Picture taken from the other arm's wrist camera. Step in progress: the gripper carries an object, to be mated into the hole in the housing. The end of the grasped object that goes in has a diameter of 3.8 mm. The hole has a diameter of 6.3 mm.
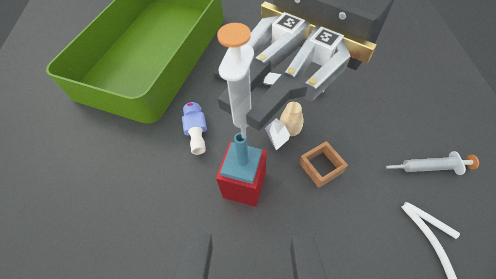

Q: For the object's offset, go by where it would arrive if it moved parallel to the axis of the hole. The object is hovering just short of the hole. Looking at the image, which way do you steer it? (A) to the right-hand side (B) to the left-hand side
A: B
